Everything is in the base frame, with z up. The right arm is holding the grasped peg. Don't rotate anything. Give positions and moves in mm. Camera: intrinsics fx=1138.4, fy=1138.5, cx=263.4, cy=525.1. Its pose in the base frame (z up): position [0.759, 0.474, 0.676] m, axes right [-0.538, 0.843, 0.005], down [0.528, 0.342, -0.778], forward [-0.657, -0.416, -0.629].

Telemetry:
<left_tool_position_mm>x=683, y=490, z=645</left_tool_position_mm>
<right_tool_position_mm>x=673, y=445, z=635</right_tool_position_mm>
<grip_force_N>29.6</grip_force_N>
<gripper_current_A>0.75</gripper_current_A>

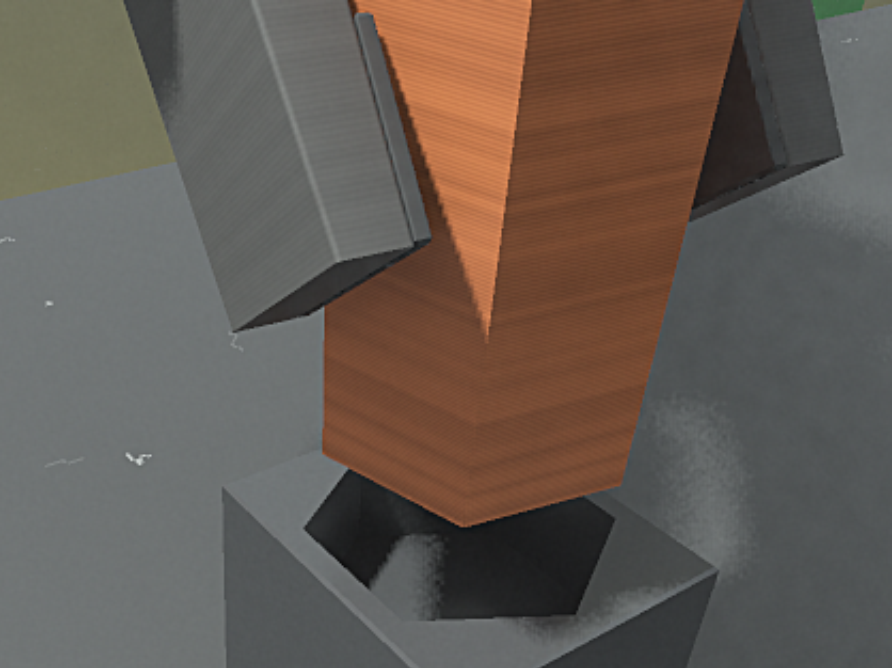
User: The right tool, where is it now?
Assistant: x=673, y=445, z=635
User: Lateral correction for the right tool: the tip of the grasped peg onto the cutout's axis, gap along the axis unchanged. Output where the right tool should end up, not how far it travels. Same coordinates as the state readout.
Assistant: x=673, y=445, z=635
